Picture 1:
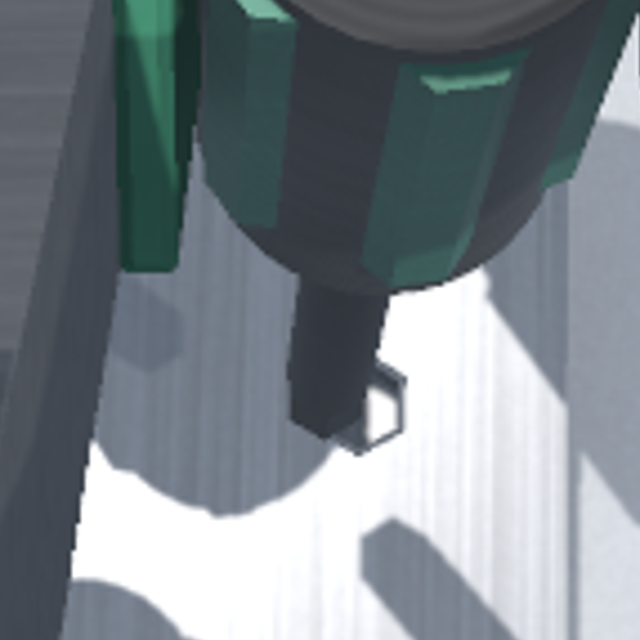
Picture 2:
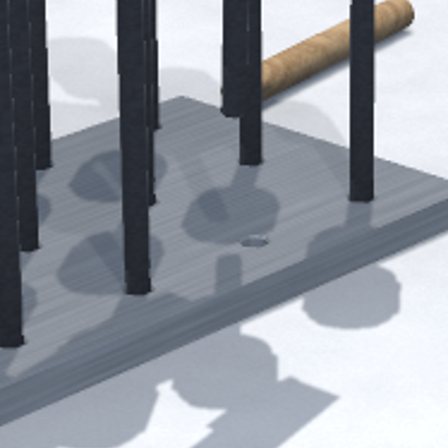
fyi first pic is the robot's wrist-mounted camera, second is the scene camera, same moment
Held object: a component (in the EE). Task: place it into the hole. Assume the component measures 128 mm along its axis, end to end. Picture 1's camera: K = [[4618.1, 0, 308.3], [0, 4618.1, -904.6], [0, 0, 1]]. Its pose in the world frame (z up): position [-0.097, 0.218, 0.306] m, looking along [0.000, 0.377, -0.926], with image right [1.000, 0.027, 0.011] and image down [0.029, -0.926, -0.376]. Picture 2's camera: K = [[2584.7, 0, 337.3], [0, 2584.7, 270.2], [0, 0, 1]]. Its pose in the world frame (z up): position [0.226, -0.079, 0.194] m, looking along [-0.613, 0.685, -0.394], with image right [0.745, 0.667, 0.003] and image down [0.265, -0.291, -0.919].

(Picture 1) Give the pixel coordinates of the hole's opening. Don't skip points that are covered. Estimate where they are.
[359, 402]
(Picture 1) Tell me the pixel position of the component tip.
[324, 398]
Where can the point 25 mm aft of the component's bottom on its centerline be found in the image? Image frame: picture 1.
[337, 326]
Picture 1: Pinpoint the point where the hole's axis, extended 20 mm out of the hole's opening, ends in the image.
[366, 363]
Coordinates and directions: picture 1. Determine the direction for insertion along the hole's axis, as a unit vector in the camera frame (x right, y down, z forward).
[-0.01, 0.38, 0.93]
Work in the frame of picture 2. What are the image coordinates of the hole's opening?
[254, 241]
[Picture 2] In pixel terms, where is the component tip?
[233, 114]
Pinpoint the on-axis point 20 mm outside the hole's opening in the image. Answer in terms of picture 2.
[253, 143]
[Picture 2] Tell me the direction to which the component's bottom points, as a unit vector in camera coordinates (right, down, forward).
[-0.04, 0.93, 0.38]
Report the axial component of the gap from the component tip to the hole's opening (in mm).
25.8 mm
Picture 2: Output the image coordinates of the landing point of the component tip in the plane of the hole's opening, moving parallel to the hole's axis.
[235, 241]
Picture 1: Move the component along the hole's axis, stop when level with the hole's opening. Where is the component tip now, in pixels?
[318, 445]
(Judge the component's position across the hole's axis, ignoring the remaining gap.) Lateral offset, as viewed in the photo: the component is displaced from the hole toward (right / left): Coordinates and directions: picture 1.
Left
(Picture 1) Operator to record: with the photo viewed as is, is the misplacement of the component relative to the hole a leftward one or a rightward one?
Leftward
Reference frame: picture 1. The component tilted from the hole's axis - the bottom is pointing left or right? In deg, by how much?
Left, 1°
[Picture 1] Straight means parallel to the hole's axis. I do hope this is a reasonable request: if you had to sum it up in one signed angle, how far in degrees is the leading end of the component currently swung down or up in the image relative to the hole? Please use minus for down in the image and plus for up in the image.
-2°
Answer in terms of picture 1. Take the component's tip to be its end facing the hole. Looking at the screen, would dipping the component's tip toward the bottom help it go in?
No
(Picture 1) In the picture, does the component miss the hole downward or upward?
It misses downward in the picture.
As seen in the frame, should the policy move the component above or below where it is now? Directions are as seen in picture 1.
Above
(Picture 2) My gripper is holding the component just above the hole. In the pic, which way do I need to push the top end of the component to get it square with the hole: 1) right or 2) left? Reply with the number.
2
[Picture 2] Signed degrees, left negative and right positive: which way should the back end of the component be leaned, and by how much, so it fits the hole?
-2°
